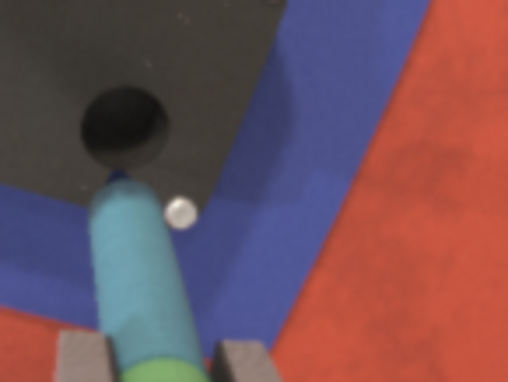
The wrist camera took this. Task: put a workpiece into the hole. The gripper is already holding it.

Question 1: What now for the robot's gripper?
Shift the workpiece 4.4 mm right and 5.3 mm to the near side. Then guide it straight in.
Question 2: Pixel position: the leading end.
(116, 168)
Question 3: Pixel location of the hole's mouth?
(125, 129)
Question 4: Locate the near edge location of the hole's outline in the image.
(112, 88)
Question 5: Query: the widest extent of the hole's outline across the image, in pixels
90
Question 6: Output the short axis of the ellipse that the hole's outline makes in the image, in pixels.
84
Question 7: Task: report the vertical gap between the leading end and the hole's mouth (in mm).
7.4
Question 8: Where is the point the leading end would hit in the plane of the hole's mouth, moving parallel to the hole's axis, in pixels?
(112, 156)
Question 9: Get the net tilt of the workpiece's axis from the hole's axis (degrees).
1.8
